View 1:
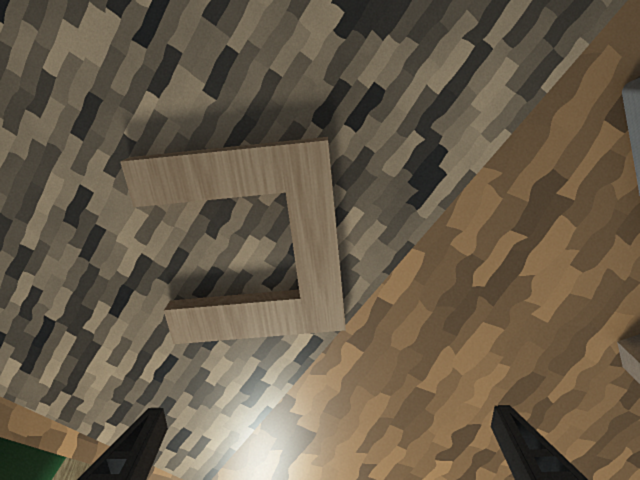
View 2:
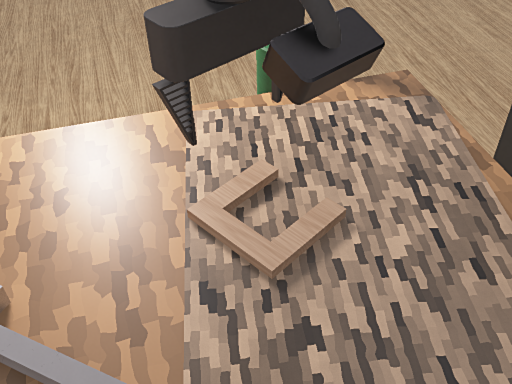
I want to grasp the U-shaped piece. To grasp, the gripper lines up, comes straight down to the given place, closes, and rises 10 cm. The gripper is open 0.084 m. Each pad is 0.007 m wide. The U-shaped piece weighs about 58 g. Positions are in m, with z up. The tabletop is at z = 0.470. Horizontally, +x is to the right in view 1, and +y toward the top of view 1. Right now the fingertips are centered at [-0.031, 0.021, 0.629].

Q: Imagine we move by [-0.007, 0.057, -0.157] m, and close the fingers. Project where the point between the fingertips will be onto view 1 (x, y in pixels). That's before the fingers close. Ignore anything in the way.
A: [314, 115]

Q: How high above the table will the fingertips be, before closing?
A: 0.002 m

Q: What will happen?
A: The fingers miss it, and close on air.
